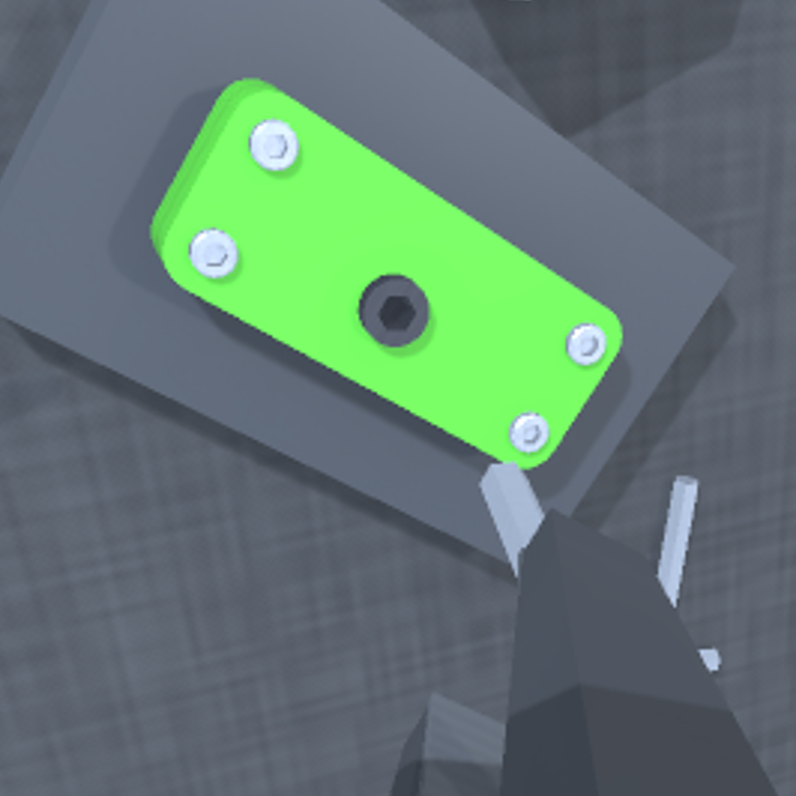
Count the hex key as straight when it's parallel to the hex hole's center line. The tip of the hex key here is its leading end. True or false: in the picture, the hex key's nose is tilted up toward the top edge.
True

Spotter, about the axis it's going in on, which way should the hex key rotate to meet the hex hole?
Clockwise

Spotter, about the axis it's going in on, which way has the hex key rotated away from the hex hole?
Counterclockwise

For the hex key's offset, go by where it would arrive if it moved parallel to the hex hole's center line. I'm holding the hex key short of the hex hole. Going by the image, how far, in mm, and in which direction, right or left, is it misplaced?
3.7 mm, left

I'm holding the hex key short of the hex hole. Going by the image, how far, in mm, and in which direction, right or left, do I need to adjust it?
3.7 mm, right

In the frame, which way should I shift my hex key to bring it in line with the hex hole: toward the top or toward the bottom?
top

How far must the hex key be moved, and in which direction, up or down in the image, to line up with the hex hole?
2.4 mm up

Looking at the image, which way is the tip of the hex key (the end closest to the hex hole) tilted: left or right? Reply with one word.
right

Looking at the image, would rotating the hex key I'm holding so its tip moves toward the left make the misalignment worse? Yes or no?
No

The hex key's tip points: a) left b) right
b
